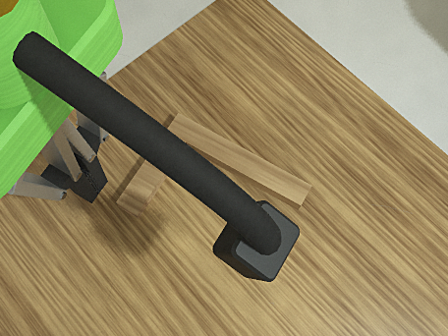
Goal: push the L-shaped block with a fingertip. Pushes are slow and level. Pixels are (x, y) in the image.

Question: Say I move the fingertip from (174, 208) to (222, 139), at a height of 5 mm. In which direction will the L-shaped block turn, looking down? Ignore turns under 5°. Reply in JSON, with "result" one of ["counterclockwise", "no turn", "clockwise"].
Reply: {"result": "no turn"}
